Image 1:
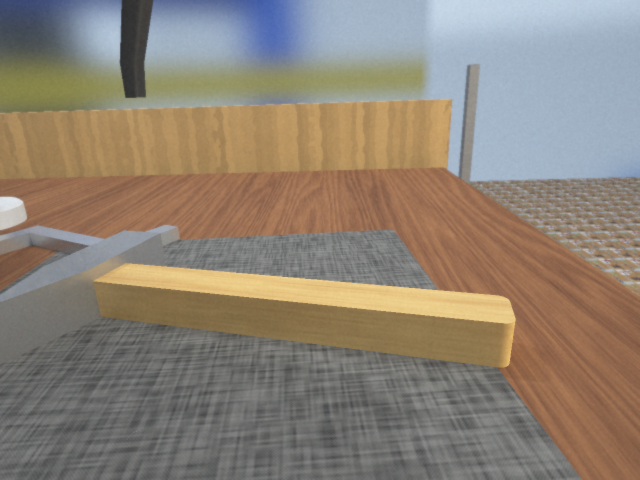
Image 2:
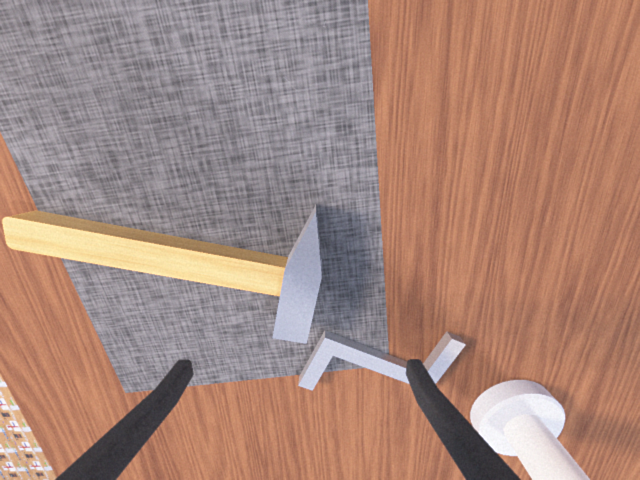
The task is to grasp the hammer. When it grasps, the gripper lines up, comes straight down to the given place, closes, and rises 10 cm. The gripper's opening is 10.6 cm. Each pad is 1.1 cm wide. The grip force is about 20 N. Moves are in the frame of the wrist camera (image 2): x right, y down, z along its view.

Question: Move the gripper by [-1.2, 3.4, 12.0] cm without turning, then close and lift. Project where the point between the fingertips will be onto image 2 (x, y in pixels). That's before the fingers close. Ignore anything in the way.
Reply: [296, 343]

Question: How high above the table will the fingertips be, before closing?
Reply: 1.8 cm

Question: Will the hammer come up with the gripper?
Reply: No.

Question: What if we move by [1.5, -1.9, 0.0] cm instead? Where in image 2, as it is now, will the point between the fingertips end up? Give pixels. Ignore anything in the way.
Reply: [328, 330]

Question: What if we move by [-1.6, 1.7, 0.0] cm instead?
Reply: [267, 402]

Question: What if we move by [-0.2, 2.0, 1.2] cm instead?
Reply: [297, 393]

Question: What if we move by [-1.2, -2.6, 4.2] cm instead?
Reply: [285, 297]

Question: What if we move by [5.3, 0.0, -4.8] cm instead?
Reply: [453, 438]

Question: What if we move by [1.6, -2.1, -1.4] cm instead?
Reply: [334, 335]

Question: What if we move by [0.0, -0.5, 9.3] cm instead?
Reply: [307, 309]
